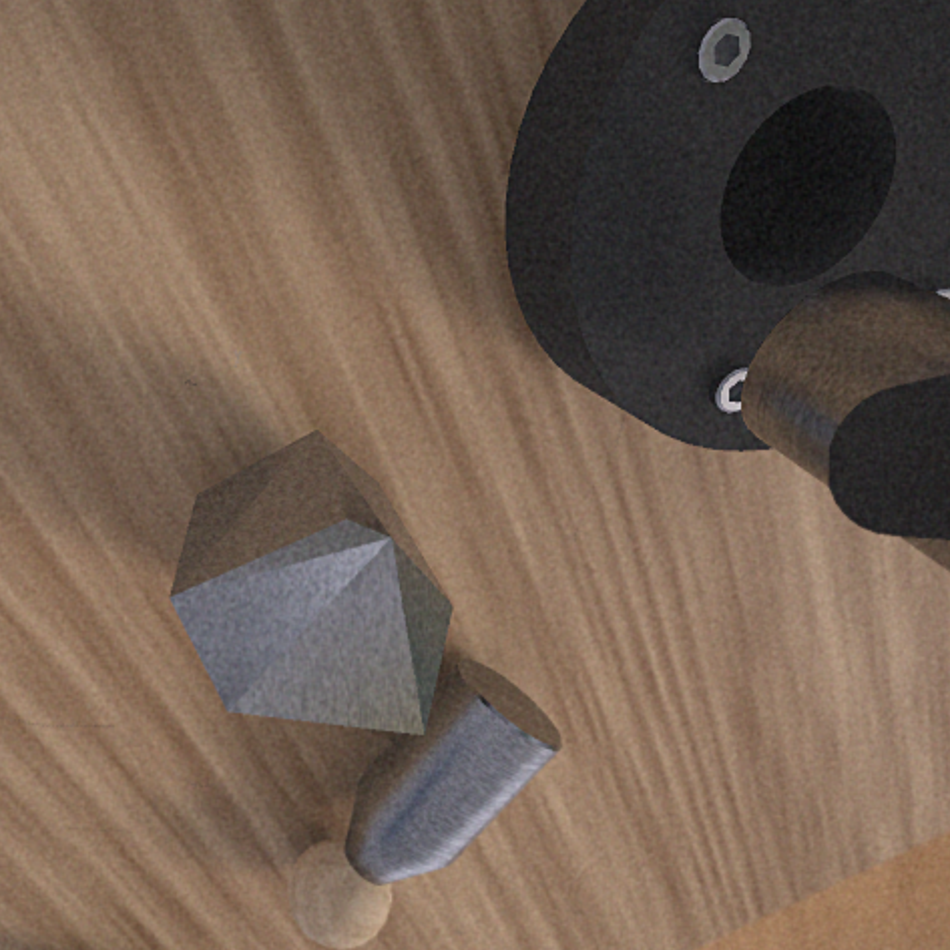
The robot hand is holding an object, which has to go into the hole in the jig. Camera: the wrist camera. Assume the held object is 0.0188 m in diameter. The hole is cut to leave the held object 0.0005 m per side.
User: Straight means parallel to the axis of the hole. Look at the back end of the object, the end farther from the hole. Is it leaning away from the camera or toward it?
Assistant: Away

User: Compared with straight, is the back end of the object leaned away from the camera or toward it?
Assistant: Away from the camera

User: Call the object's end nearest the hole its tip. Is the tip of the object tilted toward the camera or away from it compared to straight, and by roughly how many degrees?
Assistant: Toward the camera, 6.2°

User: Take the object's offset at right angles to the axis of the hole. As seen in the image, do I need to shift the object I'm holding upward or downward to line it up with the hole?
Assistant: upward

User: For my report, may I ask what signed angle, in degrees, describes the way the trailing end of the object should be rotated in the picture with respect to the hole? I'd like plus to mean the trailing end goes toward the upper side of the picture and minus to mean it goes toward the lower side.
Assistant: +7.3°

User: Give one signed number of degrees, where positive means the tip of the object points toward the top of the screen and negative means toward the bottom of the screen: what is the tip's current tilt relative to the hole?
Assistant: 7.3
